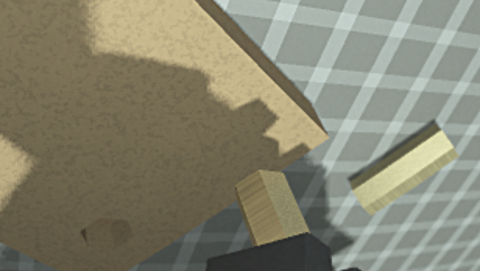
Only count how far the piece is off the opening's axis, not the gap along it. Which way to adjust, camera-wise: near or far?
Far.

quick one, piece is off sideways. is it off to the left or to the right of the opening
to the right

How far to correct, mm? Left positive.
29.4 mm

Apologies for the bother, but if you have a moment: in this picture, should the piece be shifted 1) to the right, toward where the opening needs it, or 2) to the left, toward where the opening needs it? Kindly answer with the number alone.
2
